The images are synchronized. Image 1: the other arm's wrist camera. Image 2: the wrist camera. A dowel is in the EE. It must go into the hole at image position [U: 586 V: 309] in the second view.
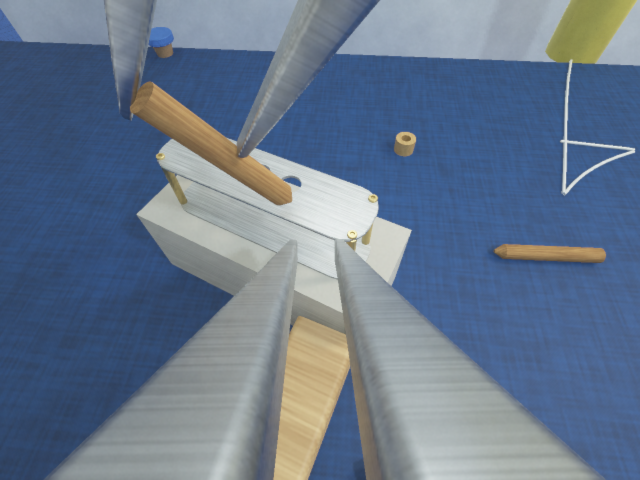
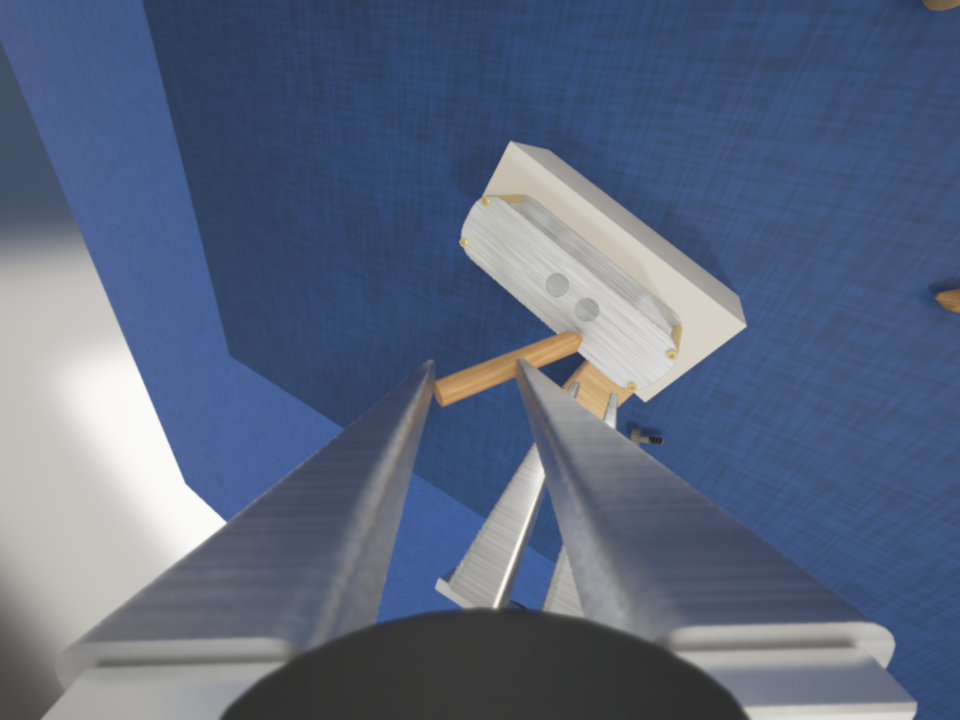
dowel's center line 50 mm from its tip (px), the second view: x=496, y=371
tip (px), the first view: x=290, y=200
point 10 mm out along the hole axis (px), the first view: x=288, y=170
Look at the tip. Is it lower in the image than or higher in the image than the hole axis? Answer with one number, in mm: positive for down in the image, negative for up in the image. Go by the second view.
13.8
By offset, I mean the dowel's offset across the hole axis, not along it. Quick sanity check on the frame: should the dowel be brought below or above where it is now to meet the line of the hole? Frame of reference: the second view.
Above
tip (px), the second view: x=581, y=337
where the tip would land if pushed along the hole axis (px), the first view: x=290, y=204
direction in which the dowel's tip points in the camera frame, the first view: [0.52, 0.32, 0.79]
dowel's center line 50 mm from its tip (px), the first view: x=212, y=146
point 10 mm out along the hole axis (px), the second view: x=581, y=315
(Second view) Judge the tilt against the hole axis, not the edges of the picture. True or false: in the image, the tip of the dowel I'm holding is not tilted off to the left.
True
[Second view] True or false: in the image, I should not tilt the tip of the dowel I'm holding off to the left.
False
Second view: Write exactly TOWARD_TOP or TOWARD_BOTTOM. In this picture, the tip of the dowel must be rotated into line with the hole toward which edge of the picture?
TOWARD_BOTTOM
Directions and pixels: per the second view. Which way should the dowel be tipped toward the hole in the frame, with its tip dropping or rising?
dropping
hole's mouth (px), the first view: x=290, y=183
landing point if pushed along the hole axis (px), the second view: x=582, y=335
